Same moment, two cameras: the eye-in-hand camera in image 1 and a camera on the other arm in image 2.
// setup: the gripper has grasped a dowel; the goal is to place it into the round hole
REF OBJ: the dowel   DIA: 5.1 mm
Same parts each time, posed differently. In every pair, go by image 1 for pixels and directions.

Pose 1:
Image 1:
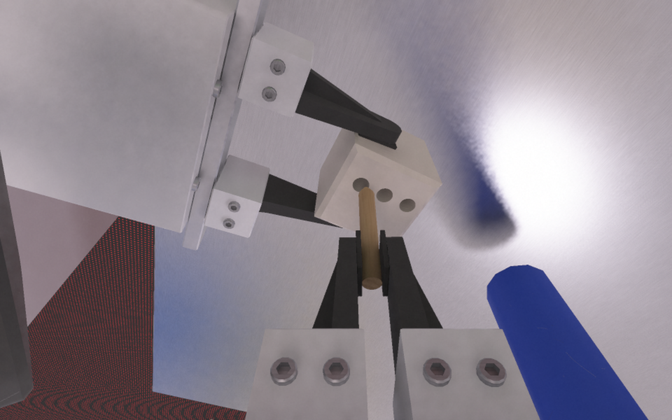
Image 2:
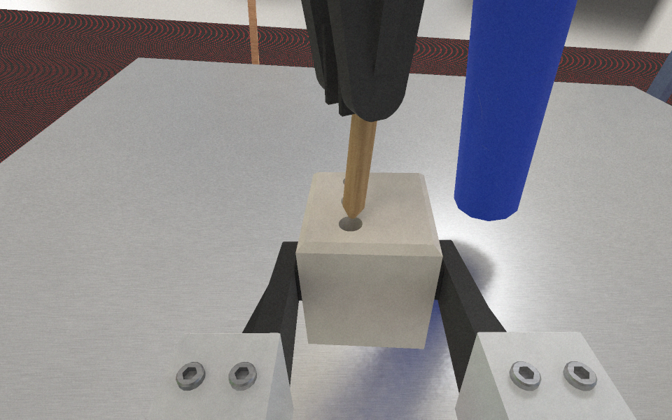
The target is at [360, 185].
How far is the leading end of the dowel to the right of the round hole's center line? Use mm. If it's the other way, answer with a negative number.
+1.6
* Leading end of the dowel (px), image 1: [366, 189]
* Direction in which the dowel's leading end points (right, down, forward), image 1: [0.02, -0.66, 0.75]

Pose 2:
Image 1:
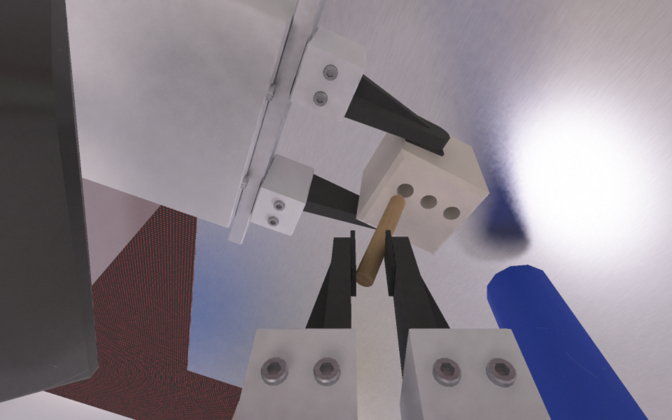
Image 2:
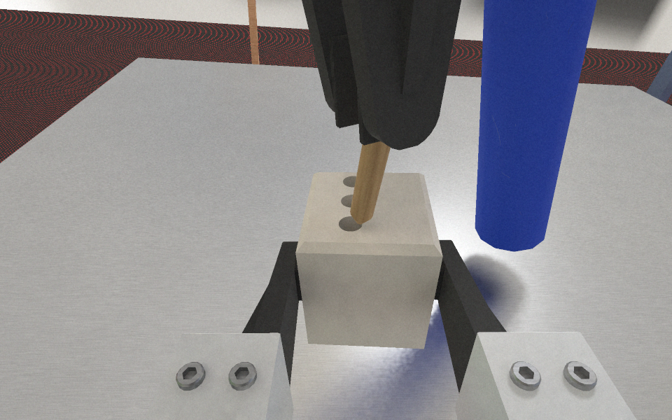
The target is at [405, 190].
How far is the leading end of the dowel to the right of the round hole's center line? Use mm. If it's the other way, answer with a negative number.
-1.8
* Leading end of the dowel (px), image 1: [399, 196]
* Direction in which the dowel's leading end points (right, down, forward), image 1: [0.37, -0.57, 0.74]

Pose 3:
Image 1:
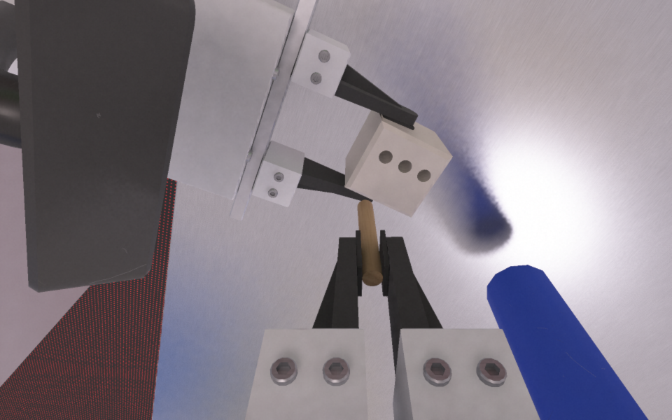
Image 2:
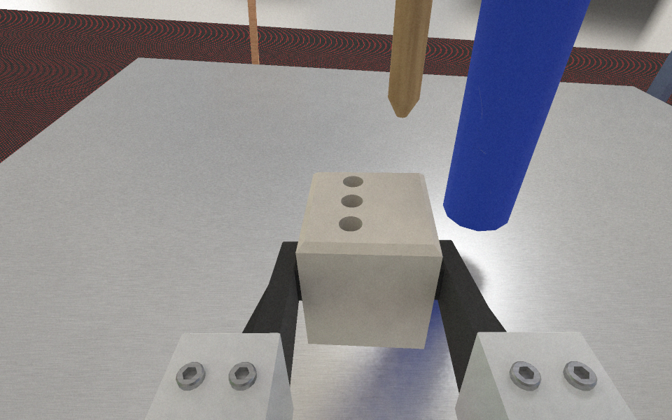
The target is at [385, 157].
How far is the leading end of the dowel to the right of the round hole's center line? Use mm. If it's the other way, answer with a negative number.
-10.3
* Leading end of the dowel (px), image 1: [364, 202]
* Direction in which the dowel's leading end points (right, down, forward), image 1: [0.02, -0.51, 0.86]

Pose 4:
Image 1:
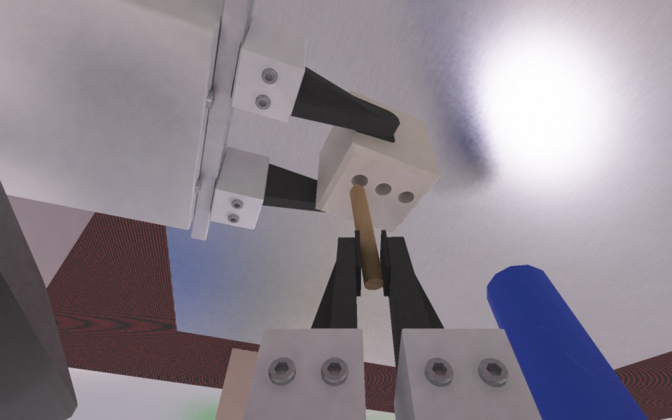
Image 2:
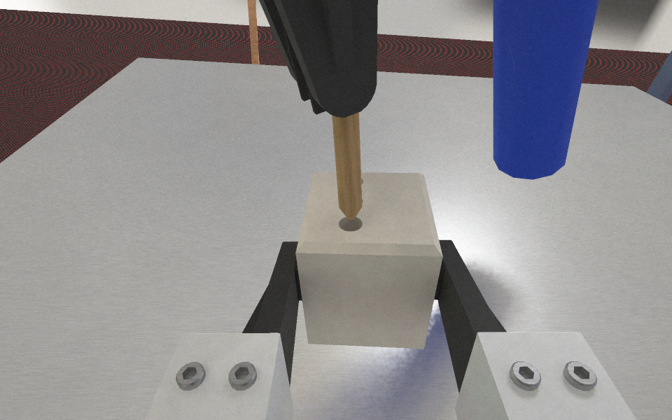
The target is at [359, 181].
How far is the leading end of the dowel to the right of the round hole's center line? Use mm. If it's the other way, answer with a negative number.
-1.2
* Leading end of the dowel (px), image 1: [356, 185]
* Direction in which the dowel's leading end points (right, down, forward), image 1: [-0.08, -0.70, 0.71]

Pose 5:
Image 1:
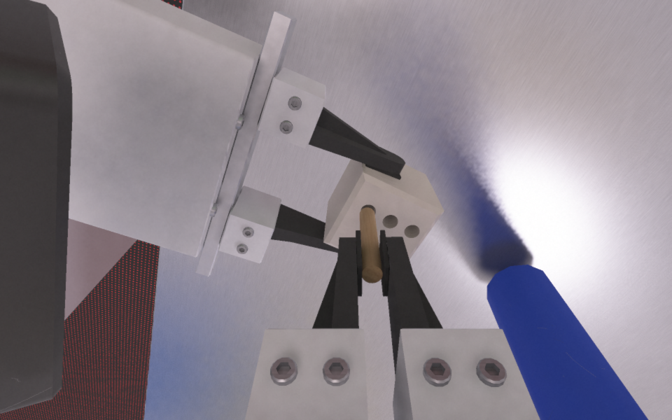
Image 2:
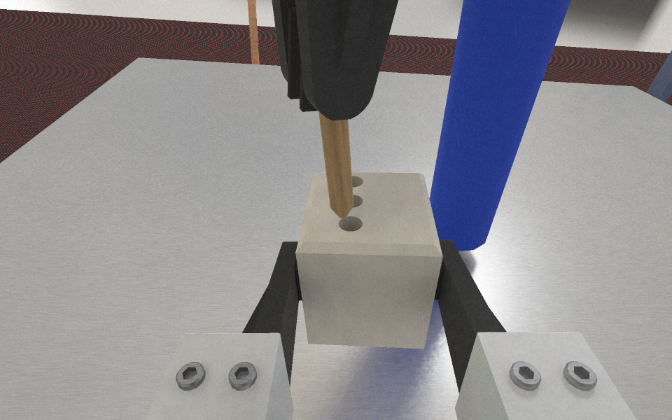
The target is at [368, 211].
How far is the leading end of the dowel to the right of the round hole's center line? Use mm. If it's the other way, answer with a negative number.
-0.4
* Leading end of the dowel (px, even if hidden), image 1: [366, 210]
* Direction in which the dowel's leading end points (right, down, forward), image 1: [0.04, -0.40, 0.91]

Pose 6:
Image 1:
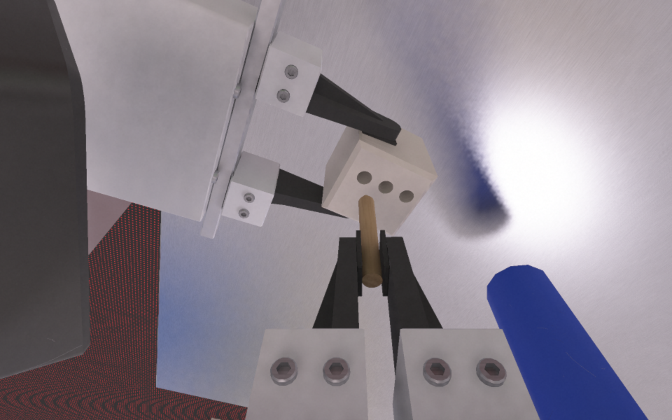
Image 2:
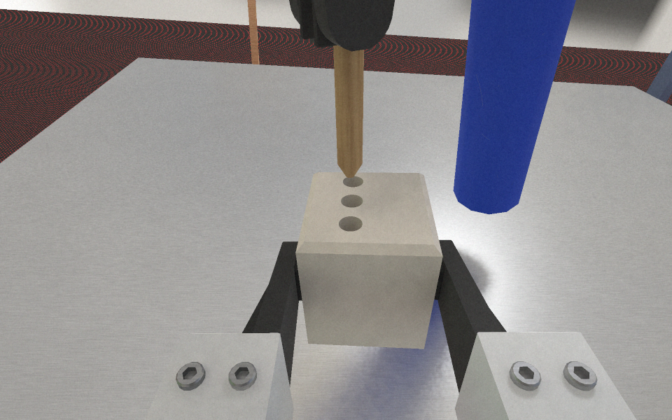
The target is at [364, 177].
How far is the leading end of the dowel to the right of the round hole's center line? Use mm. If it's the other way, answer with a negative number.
0.0
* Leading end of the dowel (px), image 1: [365, 197]
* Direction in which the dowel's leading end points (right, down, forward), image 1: [0.03, -0.57, 0.82]
